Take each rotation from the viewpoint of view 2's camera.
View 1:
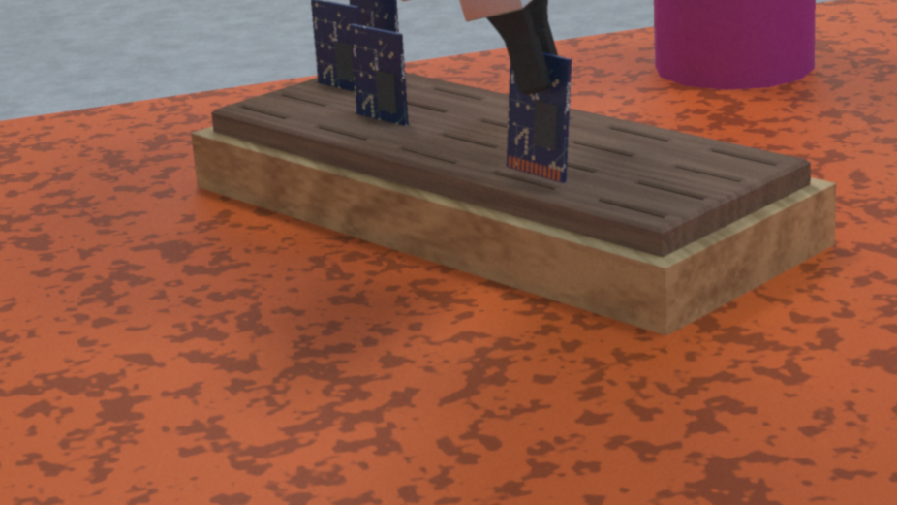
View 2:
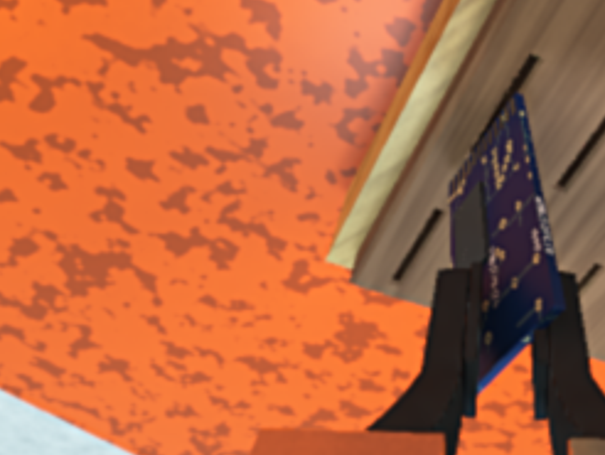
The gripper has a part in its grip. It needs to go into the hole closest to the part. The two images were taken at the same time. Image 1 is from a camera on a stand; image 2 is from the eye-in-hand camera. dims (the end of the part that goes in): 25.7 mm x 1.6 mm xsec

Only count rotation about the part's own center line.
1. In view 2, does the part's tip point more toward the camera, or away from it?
away

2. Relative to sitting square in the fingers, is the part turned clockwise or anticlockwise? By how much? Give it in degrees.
clockwise, 30°
